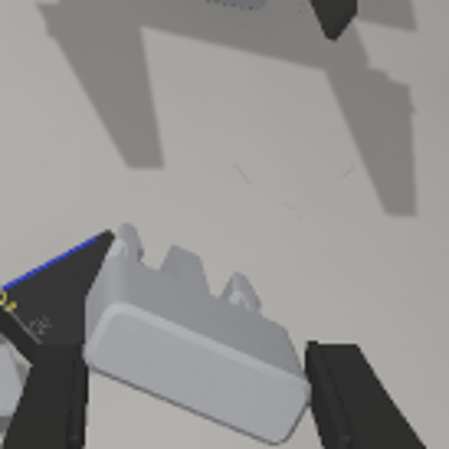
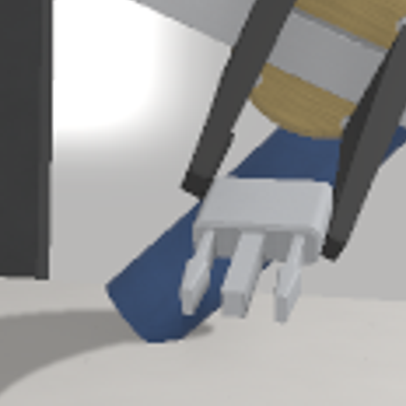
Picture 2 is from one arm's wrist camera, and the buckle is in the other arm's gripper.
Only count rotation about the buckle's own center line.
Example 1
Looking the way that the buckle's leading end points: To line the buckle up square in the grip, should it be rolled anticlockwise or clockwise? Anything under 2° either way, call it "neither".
anticlockwise

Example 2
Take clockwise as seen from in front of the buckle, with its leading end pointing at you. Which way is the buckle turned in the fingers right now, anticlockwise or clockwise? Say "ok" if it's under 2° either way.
anticlockwise
